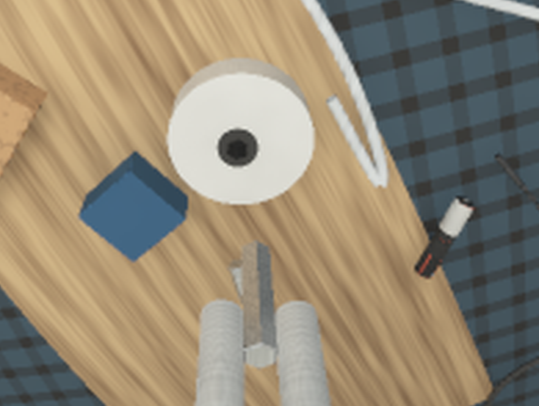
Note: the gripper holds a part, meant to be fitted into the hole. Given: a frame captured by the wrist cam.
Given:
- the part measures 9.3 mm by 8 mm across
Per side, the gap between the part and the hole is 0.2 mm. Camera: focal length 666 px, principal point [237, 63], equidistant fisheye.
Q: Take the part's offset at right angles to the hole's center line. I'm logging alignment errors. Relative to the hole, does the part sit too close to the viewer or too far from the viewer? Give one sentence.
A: It sits too close to the viewer.
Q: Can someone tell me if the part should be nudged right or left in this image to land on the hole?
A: It should be nudged left.
